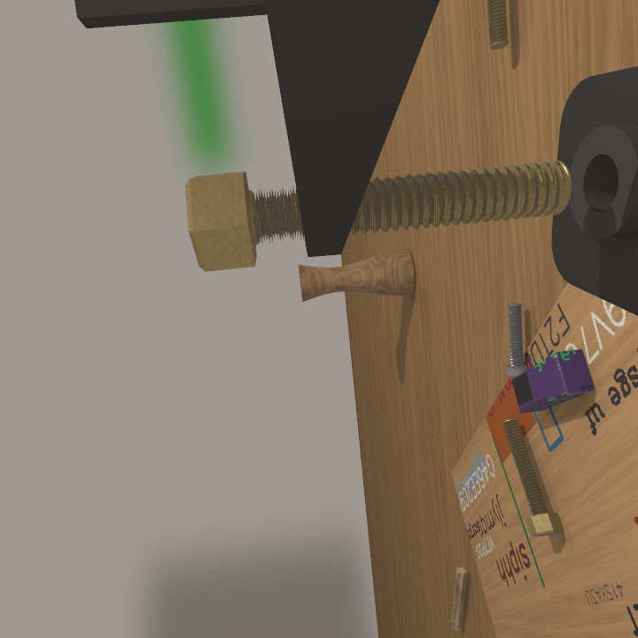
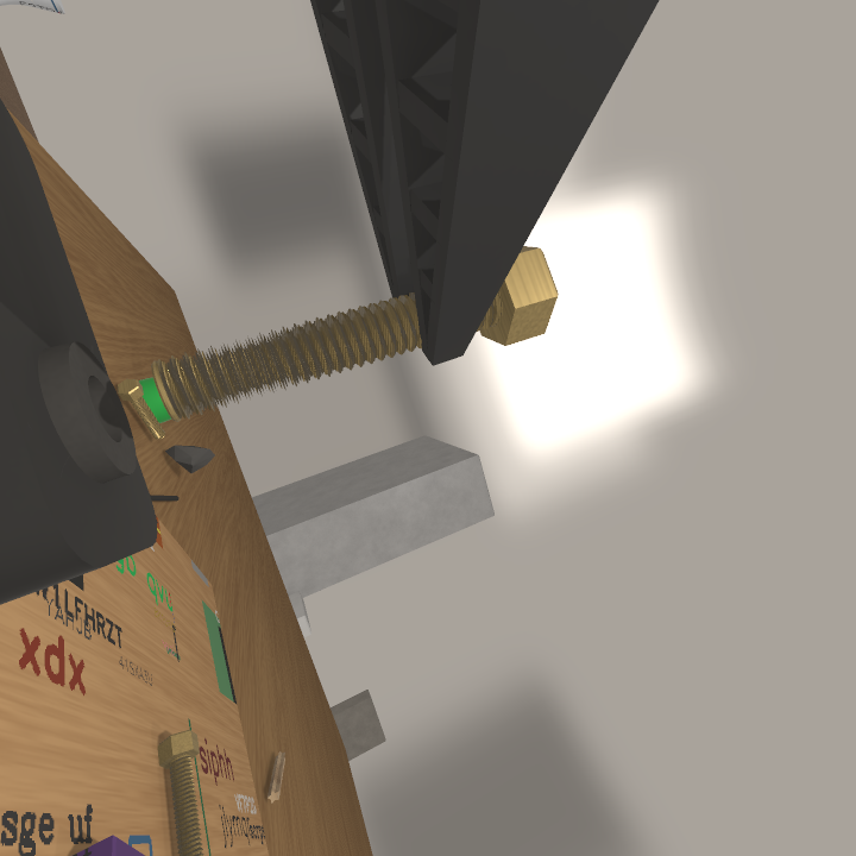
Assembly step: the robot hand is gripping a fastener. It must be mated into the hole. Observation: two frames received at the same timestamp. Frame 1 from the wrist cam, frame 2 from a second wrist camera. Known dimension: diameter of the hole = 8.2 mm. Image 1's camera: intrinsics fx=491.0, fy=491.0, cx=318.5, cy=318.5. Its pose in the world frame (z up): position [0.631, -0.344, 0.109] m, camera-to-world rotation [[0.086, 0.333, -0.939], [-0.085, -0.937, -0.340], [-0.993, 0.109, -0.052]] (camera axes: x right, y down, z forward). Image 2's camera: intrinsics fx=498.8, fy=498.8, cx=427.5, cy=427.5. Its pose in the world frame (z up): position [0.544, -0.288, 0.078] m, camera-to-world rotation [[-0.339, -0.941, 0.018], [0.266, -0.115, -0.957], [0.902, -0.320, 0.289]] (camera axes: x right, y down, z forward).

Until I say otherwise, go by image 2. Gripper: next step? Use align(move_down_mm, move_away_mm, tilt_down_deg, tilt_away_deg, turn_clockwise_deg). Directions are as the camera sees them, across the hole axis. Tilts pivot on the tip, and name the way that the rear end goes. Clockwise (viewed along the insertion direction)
align(0.0, 0.0, 0, 0, 0)
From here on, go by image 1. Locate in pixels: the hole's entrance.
(599, 183)
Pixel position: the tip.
(558, 187)
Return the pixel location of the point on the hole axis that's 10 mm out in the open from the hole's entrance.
(534, 189)
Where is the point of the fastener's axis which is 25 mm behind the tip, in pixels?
(390, 204)
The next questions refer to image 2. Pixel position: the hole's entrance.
(105, 409)
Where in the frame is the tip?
(163, 392)
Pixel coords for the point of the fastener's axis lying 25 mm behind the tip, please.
(358, 337)
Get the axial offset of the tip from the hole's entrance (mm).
6
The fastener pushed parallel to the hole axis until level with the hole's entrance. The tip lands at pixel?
(105, 408)
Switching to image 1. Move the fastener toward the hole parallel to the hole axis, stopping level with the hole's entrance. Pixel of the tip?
(600, 183)
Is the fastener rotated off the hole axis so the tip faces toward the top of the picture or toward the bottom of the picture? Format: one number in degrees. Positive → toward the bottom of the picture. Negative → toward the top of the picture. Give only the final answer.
0.0
